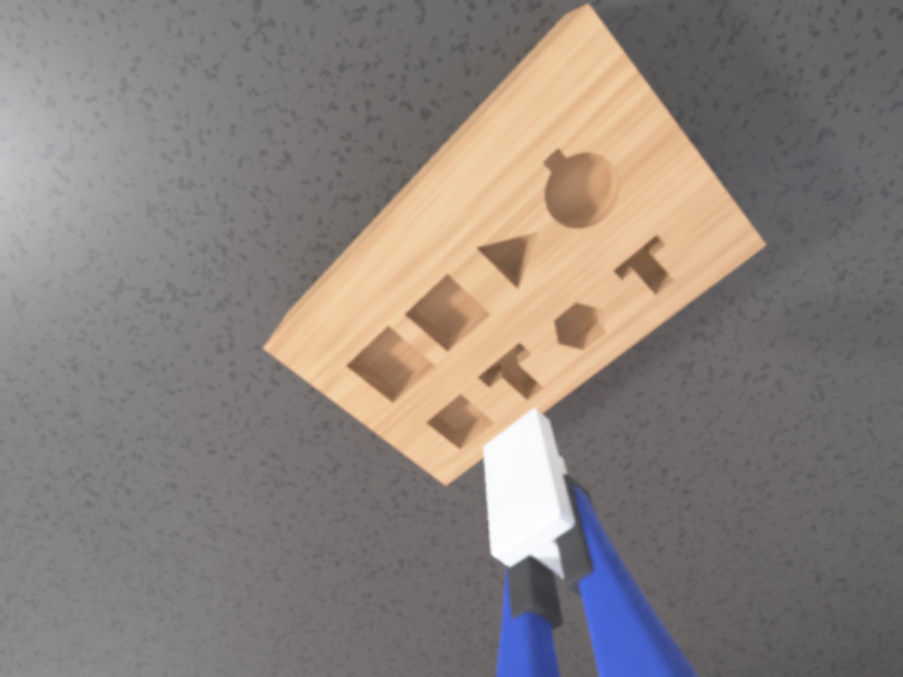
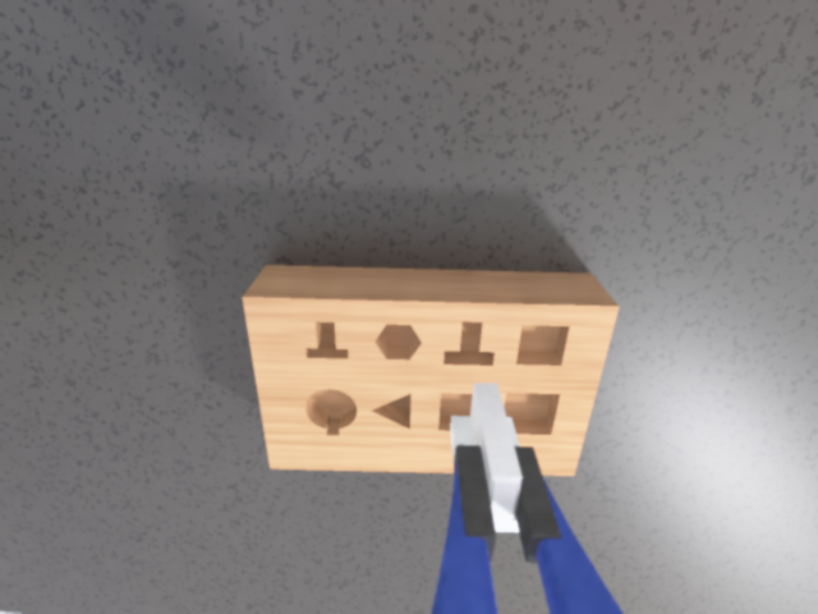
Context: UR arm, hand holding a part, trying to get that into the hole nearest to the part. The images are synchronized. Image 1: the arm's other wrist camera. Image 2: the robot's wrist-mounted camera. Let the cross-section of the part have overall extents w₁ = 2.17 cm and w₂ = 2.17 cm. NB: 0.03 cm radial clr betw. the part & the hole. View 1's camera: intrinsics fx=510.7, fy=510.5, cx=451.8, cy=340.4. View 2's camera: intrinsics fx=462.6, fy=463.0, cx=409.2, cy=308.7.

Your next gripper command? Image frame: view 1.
It's lined up and straight, so slide it straight in.
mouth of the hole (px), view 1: (516, 377)
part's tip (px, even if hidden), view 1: (531, 445)
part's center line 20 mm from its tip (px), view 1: (540, 490)
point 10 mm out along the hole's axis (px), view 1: (519, 391)
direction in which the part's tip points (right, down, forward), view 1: [0.01, -0.47, 0.88]
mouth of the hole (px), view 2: (470, 344)
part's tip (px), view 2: (482, 405)
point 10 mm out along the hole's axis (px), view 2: (472, 357)
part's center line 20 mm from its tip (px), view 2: (490, 446)
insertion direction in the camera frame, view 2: [0.01, -0.47, 0.88]
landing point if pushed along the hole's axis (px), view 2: (469, 343)
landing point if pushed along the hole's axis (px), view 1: (517, 377)
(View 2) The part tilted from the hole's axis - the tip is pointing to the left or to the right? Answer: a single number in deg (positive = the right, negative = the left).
0.1
